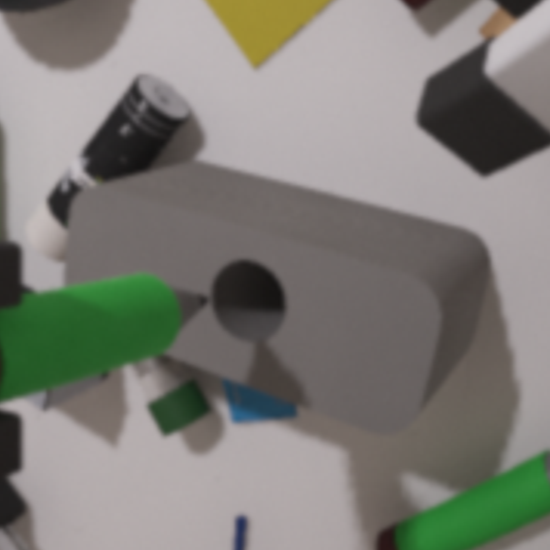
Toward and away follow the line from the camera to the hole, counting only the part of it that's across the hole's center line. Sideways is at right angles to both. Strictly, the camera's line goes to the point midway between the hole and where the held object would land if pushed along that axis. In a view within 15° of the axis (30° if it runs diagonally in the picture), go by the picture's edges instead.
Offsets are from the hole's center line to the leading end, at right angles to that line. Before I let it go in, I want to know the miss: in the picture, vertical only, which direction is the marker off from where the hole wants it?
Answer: Up
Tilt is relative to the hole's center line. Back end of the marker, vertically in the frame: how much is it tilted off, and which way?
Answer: 6°, up
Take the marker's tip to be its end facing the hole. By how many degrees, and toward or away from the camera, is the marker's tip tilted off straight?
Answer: 4 degrees, away from the camera.
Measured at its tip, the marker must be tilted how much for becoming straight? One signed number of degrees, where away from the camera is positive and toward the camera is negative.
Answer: -4°
